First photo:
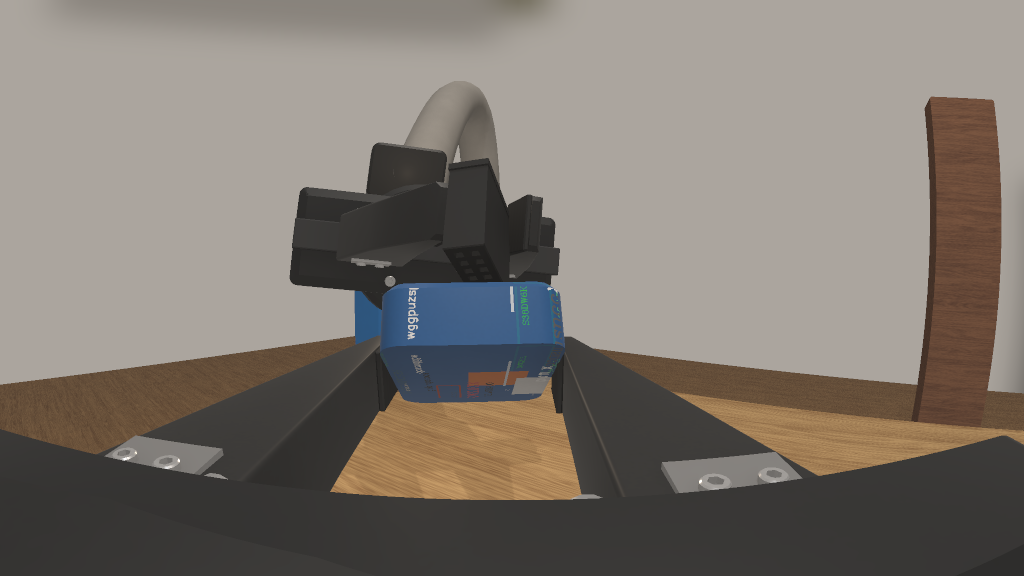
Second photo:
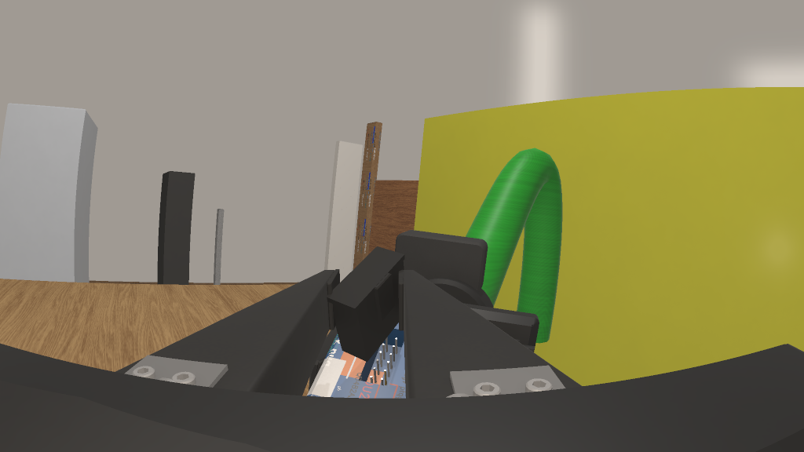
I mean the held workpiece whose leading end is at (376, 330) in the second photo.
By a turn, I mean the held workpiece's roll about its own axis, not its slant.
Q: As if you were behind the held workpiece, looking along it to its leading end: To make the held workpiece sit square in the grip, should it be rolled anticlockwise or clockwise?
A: anticlockwise

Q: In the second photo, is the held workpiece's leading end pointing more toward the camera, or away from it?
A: away
